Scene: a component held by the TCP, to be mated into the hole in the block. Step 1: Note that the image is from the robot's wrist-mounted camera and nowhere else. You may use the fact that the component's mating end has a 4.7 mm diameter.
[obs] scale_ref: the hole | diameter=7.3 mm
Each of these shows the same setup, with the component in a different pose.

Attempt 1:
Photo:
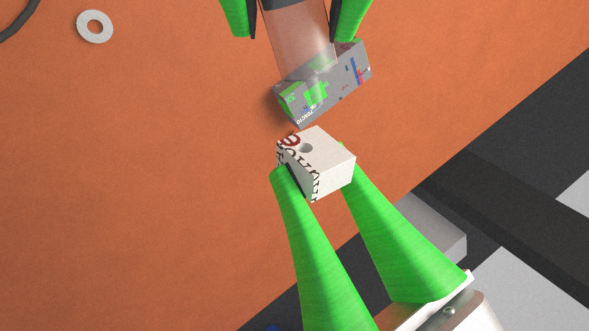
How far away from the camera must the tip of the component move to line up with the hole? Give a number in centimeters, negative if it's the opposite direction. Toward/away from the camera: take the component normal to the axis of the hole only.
0.83
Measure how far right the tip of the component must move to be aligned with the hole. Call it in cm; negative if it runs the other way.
-0.38
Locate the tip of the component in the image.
(318, 104)

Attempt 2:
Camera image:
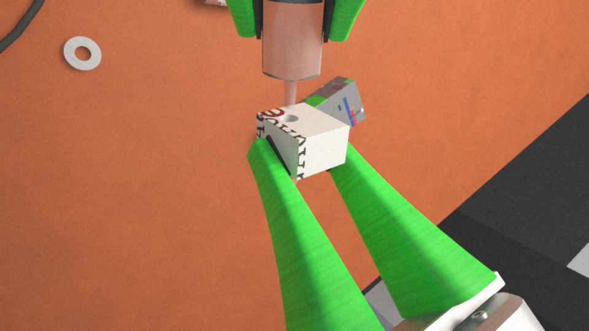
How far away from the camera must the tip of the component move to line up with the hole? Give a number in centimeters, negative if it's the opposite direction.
0.00
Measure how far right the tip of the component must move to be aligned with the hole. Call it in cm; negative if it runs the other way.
0.00
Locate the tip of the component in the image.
(289, 107)

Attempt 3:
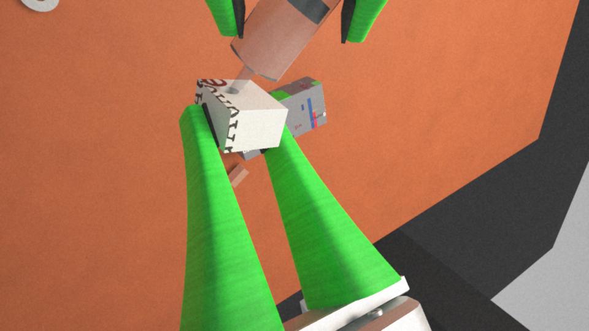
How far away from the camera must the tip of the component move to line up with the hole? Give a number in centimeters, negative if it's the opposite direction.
0.23
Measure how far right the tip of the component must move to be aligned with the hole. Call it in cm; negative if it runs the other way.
-0.17
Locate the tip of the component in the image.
(233, 90)
